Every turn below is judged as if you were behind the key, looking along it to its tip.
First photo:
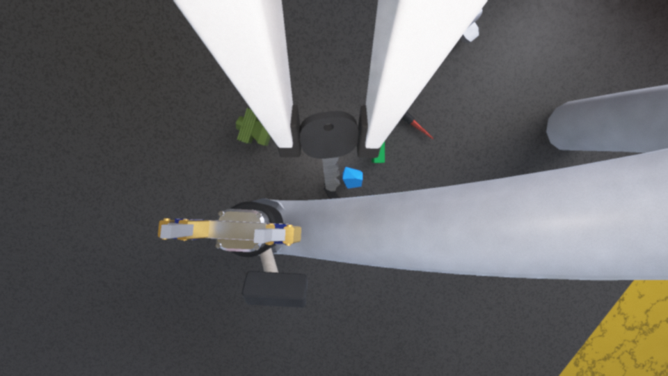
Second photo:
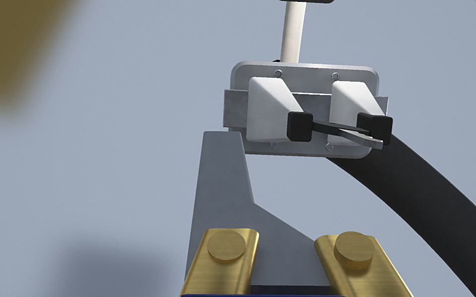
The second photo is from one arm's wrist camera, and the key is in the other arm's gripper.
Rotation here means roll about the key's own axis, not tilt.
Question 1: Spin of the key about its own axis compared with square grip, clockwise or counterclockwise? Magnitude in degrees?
Counterclockwise, 6.7 degrees
